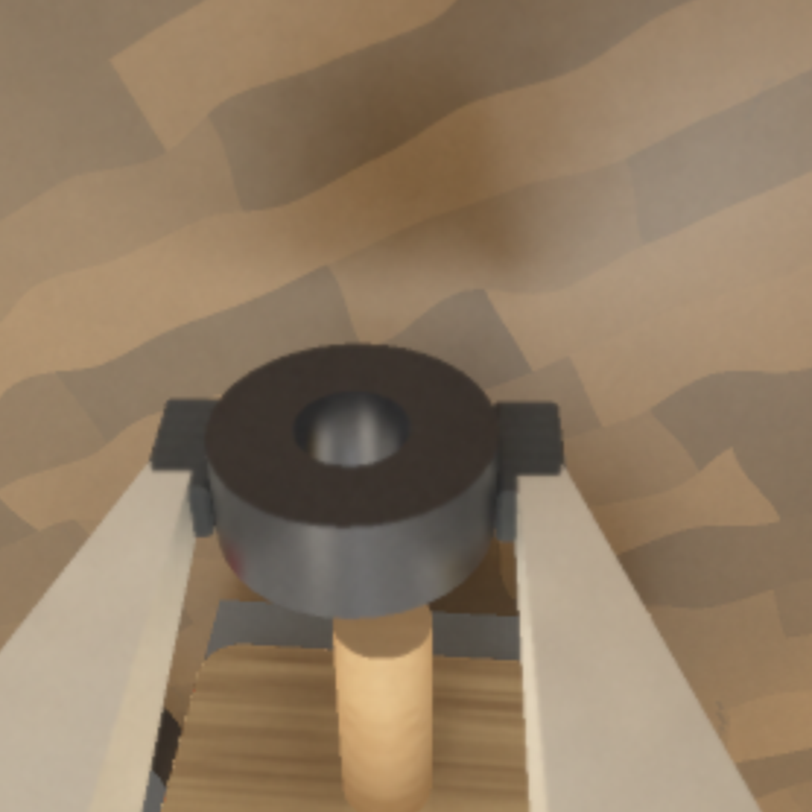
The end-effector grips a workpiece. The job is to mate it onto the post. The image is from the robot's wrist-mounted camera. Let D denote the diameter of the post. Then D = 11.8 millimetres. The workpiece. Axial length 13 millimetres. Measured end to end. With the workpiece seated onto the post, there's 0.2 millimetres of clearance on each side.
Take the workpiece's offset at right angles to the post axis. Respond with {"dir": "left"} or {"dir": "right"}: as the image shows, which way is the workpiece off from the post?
{"dir": "left"}
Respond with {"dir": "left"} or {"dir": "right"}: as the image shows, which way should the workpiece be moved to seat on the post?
{"dir": "right"}
